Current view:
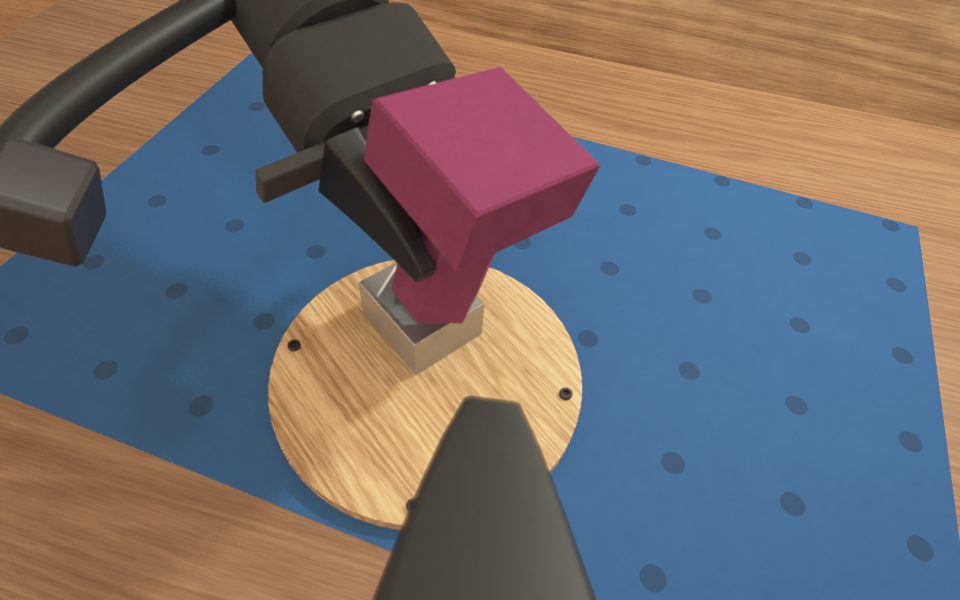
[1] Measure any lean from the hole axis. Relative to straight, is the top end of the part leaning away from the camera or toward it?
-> It leans 3.6 degrees toward the camera.

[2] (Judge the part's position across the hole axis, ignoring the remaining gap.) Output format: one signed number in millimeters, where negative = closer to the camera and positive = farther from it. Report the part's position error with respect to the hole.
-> -10.9

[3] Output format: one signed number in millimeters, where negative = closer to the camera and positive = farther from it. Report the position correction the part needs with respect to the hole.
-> 10.9

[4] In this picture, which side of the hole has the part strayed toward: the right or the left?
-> It has strayed toward the right.

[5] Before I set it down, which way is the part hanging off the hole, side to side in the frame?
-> Right

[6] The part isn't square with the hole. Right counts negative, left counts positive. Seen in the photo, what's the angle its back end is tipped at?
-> -11.4°

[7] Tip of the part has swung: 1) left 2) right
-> 1
